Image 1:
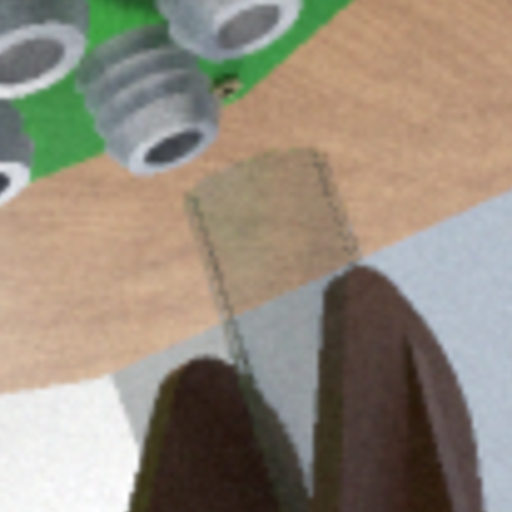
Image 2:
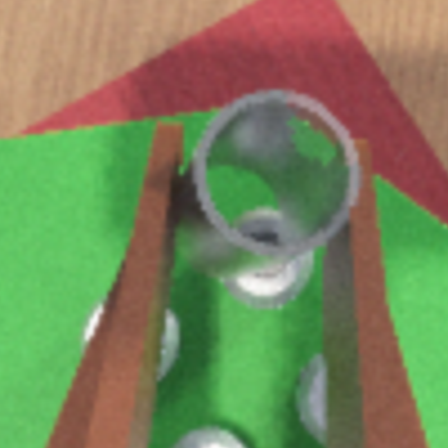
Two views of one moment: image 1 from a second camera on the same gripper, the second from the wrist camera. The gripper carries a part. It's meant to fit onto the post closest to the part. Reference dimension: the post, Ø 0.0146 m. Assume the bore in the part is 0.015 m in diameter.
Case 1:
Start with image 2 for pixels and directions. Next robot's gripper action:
Tilt the part's back end 8° left, pivoting on its leading end. Shift the part 5 mm right and 4 mm down in the image. Then guide it straight on.
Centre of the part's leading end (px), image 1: (254, 179)
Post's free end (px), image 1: (173, 148)
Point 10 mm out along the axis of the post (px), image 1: (208, 222)
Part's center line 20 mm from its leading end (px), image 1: (309, 342)
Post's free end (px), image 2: (265, 254)
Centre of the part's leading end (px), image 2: (228, 218)
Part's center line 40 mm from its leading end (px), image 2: (272, 177)
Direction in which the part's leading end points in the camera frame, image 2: [-0.11, 0.26, 0.96]
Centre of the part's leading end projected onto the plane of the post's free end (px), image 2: (229, 224)
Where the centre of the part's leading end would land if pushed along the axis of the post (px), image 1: (228, 127)
